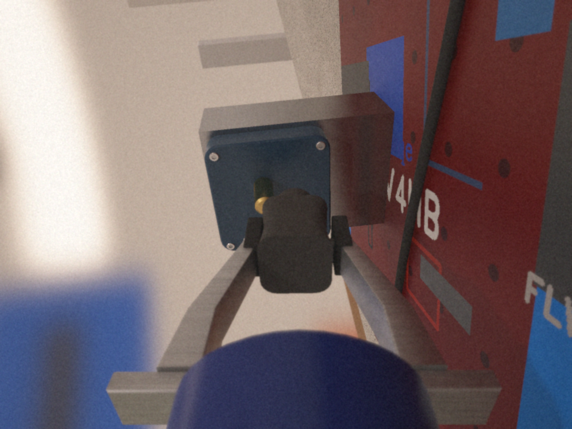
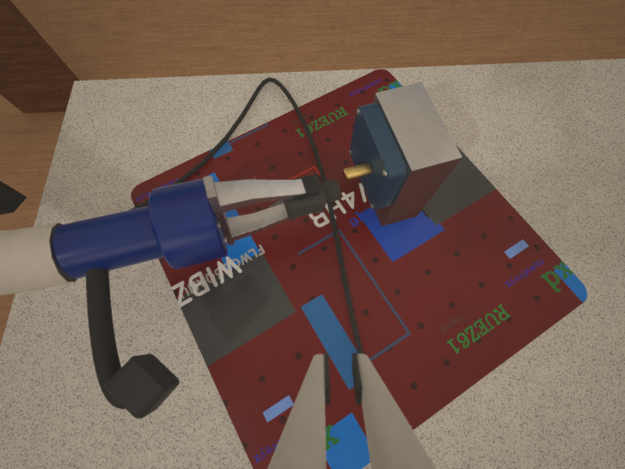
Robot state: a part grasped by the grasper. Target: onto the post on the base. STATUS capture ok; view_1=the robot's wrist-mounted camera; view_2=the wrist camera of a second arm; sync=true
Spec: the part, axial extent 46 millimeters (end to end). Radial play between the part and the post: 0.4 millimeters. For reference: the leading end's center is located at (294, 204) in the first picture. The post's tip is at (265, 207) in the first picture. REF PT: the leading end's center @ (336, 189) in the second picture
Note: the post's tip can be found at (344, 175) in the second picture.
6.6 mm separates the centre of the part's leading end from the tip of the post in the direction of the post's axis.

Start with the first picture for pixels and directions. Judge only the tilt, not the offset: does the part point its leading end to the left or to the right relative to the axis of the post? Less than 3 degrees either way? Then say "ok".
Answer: Right
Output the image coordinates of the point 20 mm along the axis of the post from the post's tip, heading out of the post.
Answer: (267, 230)
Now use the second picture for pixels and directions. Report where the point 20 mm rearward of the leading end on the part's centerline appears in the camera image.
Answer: (315, 194)
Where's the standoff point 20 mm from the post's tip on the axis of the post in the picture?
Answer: (321, 181)
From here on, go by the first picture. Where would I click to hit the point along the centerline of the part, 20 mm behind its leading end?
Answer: (295, 227)
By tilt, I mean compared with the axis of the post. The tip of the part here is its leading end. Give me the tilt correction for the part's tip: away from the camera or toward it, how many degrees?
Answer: Toward the camera, 2°
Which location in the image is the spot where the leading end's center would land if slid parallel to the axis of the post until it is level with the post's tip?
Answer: (293, 197)
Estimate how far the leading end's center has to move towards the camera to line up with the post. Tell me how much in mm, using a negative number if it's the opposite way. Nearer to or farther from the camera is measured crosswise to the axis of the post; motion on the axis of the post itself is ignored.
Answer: -3.1
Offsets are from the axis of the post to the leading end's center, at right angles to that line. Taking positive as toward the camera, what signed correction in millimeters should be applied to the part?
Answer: -3.1 mm
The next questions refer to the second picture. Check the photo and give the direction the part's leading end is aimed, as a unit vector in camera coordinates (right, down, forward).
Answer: [0.95, -0.25, 0.21]
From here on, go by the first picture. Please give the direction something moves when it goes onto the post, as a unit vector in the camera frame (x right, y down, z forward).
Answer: [-0.09, -0.55, 0.83]
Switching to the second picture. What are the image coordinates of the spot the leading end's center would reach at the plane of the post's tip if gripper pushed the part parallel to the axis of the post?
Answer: (344, 187)
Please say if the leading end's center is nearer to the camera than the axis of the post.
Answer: No
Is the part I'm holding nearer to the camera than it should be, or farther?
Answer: It's farther than it should be.
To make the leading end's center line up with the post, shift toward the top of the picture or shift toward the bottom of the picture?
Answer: Up
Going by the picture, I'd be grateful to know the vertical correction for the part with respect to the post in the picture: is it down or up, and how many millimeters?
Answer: Up, 10.1 mm
